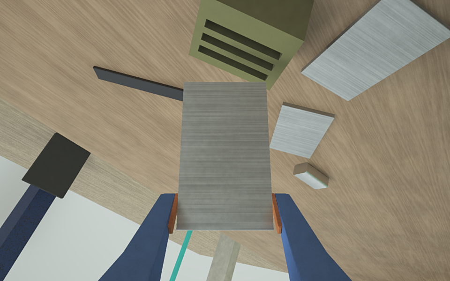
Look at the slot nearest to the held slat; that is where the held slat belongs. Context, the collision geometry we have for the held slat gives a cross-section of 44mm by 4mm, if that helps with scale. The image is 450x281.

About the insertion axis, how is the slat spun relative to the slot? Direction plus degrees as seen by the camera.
CCW 14°
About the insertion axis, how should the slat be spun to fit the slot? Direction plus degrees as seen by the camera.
CW 14°
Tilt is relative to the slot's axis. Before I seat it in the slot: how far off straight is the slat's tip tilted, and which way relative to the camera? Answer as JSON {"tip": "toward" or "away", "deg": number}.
{"tip": "toward", "deg": 8}
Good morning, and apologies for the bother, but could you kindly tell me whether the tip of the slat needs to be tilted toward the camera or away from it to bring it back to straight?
Away
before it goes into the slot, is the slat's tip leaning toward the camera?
yes
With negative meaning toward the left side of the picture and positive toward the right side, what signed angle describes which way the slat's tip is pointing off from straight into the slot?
-19°
